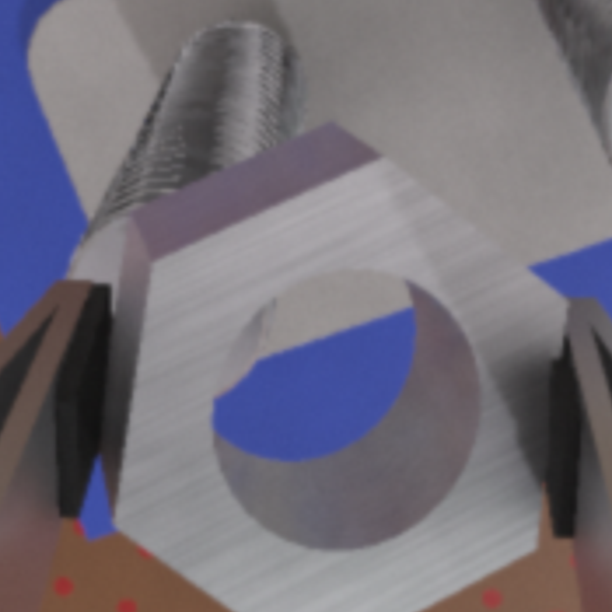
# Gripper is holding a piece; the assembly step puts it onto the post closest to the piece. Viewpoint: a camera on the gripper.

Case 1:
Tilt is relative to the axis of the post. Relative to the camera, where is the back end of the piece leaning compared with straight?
Toward the camera
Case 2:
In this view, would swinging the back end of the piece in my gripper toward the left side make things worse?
No
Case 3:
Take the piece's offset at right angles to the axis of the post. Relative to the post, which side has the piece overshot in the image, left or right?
Right
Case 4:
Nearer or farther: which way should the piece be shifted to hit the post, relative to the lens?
Farther
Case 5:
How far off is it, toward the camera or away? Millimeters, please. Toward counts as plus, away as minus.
+5.8 mm
